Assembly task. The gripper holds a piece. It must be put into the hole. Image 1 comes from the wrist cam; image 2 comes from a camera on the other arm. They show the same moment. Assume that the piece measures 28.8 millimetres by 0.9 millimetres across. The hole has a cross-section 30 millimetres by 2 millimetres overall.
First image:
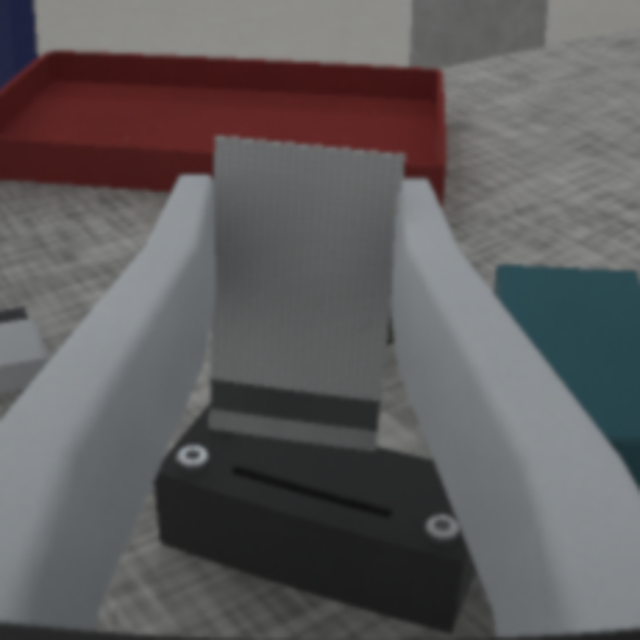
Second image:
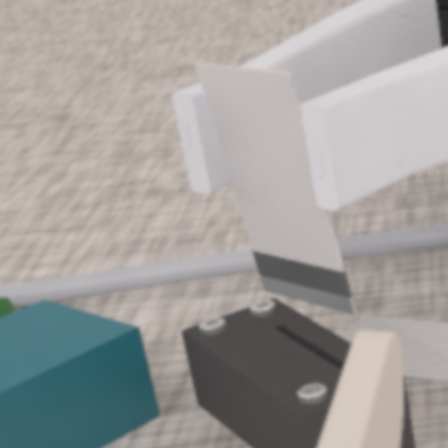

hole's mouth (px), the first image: (310, 491)
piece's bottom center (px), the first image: (291, 438)
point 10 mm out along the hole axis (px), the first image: (311, 449)
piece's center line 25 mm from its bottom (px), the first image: (299, 309)
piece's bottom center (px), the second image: (309, 301)
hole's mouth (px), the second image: (309, 345)
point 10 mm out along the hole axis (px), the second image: (301, 303)
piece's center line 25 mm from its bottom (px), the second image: (278, 195)
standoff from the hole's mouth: 11.3 mm
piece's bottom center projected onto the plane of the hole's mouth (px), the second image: (318, 349)
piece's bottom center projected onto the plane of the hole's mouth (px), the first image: (291, 487)
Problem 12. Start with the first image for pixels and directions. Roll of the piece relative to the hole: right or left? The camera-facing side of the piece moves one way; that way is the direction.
right
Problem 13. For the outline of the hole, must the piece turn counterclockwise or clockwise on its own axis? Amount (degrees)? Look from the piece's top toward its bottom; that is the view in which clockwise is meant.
13° clockwise
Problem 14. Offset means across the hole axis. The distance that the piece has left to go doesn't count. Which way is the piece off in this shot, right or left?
It's off to the left.
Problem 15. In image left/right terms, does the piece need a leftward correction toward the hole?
No
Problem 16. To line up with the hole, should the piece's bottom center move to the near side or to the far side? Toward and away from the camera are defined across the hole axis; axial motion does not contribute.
near side
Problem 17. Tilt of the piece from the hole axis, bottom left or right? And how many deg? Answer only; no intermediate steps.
2° left
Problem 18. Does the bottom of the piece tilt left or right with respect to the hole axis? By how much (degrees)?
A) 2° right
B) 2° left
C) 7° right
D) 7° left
B
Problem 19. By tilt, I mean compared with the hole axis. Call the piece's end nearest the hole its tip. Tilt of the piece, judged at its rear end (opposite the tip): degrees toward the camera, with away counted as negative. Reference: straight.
-6°
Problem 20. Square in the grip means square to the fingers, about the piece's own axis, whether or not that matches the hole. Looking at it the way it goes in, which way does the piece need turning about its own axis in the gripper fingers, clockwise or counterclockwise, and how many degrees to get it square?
9° counterclockwise
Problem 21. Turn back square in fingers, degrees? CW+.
-9°
